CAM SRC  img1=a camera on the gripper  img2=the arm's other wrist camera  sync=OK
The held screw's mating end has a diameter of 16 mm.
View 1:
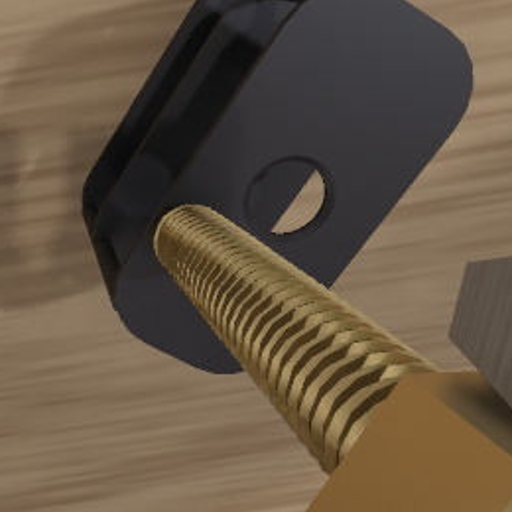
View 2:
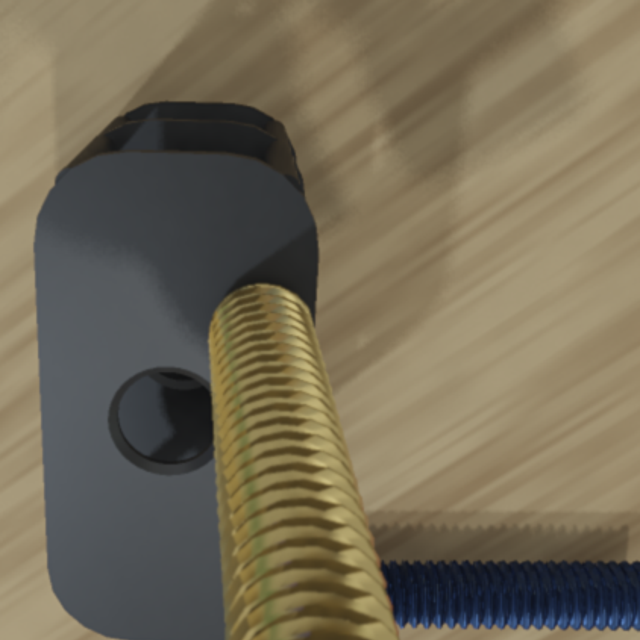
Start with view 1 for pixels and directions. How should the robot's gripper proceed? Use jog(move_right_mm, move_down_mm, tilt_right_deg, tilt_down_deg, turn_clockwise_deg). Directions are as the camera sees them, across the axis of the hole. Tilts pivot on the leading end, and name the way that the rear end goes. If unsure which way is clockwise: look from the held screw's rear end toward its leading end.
jog(20.5, -8.0, 0, 8, 0)
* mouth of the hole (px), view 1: x=289, y=200
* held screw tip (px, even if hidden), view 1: x=189, y=239
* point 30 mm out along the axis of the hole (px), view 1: x=361, y=260
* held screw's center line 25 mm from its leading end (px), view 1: x=228, y=276
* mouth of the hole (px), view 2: x=168, y=422
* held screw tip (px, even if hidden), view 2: x=260, y=328
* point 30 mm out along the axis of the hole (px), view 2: x=148, y=526
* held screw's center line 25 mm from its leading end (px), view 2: x=275, y=418
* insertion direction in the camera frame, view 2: [0.03, -0.32, 0.95]
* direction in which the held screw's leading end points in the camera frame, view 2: [-0.04, -0.43, 0.90]
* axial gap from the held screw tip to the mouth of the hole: 1.1 mm
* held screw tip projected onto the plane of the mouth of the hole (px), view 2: x=260, y=325
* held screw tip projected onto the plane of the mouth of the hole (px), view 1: x=188, y=237
